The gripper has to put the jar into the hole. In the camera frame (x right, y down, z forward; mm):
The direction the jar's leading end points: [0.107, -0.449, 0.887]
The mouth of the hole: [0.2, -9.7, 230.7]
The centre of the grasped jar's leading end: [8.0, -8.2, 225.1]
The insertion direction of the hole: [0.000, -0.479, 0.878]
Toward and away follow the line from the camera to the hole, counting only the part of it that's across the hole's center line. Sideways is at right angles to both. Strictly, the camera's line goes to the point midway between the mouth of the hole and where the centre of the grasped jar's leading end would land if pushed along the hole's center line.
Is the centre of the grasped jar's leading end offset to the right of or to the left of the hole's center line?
right
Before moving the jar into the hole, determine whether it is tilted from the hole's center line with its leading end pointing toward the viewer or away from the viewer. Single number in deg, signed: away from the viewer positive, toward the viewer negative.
2.0
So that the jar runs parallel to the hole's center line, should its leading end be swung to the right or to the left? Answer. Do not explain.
left
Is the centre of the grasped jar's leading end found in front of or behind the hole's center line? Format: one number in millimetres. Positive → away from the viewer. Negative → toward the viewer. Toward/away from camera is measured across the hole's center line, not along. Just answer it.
-1.0
